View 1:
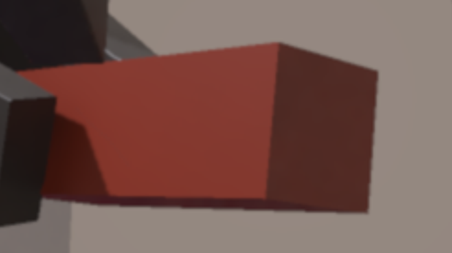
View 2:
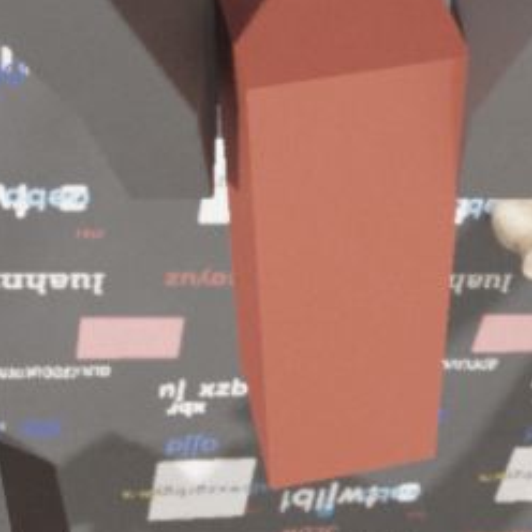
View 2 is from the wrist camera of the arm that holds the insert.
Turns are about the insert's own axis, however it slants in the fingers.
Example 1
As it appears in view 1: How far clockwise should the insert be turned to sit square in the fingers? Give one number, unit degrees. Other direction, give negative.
-13
